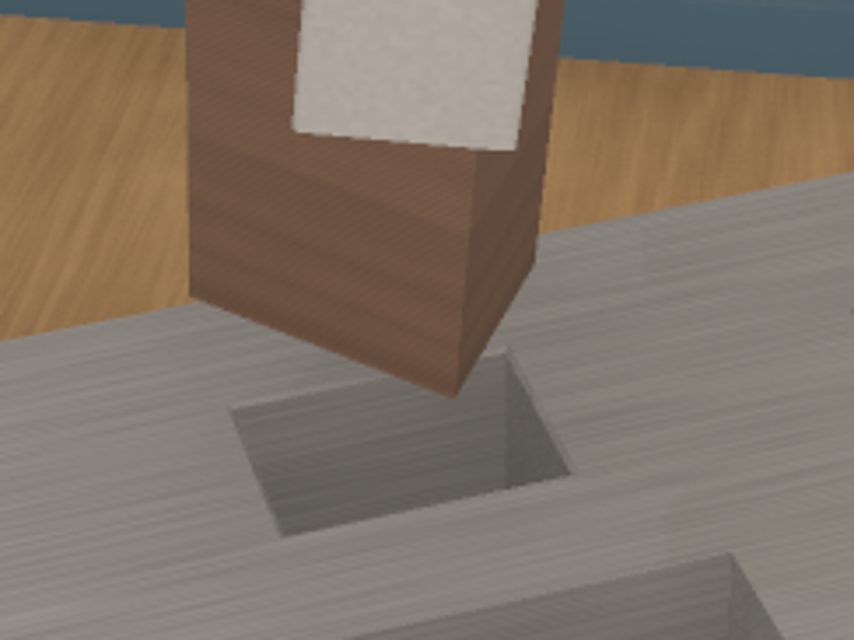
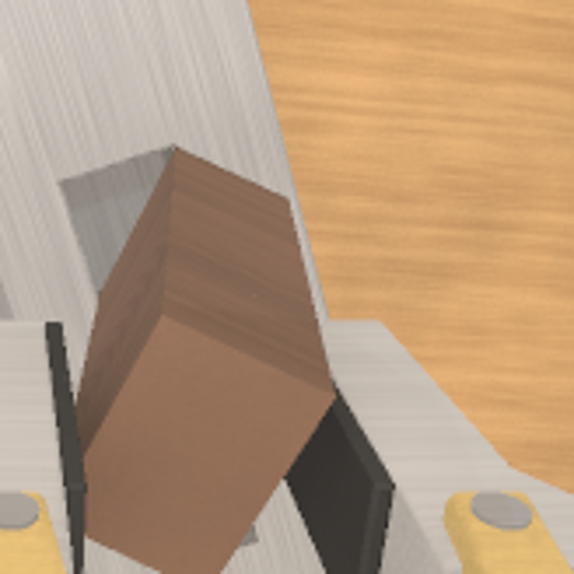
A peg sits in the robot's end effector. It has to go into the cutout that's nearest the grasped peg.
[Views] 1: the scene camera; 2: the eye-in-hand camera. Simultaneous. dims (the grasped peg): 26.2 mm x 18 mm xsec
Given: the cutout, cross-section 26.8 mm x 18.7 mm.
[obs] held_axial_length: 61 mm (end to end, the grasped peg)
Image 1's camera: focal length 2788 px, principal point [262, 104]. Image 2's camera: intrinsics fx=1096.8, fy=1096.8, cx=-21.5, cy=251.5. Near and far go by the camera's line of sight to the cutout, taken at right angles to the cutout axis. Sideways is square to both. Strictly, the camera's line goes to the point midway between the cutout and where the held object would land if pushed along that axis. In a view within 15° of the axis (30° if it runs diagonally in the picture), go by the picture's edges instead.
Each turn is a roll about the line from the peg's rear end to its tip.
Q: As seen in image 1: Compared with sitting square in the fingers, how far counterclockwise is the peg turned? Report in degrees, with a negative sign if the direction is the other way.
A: -23

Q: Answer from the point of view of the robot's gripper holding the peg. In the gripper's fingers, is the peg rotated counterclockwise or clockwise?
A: Clockwise

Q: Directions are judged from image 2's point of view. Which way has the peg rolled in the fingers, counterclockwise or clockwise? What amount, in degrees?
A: 23 deg clockwise

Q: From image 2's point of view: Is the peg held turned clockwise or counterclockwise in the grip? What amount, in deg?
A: 23 deg clockwise
